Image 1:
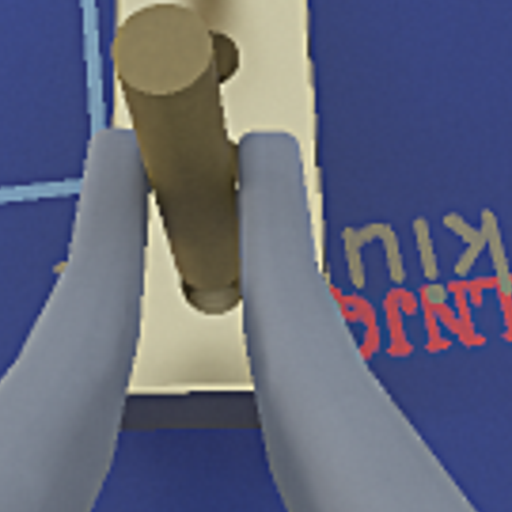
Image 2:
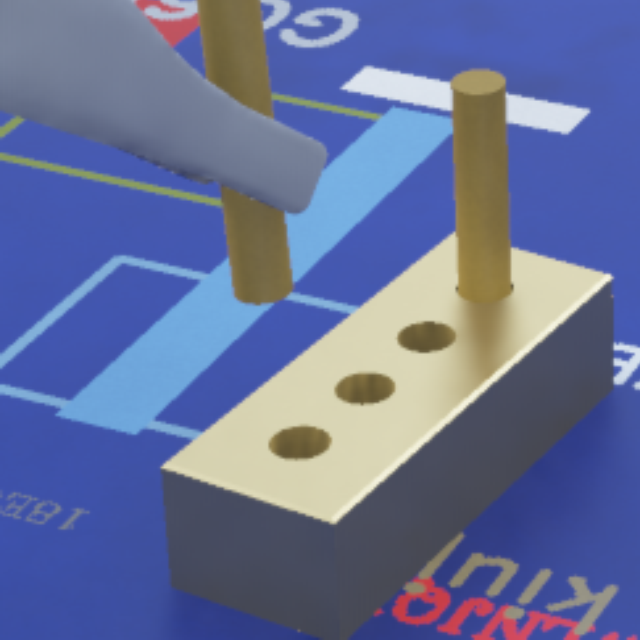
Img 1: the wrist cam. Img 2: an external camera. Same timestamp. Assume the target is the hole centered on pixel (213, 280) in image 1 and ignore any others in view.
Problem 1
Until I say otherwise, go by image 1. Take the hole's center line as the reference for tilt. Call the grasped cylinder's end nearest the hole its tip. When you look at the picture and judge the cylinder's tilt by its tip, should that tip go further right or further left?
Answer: The tip should go further left.
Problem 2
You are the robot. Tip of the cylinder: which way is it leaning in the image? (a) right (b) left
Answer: a
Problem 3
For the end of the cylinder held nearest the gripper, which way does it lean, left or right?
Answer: left
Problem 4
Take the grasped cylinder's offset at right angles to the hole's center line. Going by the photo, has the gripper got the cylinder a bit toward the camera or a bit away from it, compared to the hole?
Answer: A bit toward the camera, 4.5 mm.
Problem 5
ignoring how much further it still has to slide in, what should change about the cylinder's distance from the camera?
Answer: make it farther
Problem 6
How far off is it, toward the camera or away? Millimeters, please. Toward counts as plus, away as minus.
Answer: +4.5 mm
